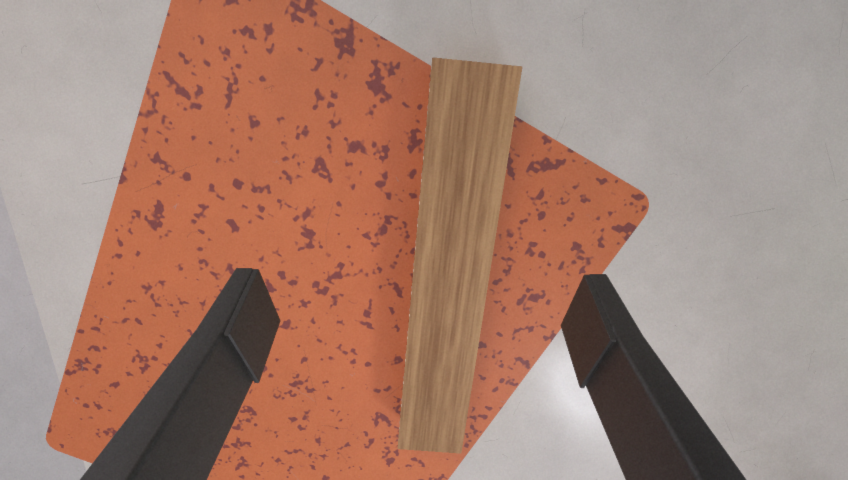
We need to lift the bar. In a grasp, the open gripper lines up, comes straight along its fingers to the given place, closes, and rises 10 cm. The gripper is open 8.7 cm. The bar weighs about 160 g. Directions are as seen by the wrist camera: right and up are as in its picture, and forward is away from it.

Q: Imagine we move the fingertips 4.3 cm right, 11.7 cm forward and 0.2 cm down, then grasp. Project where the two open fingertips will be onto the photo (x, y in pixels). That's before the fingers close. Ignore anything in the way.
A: (421, 270) and (565, 272)

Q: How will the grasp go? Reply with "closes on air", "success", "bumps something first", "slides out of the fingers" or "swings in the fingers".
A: bumps something first

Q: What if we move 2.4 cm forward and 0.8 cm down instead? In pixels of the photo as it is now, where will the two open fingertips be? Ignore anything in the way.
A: (299, 309) and (543, 313)
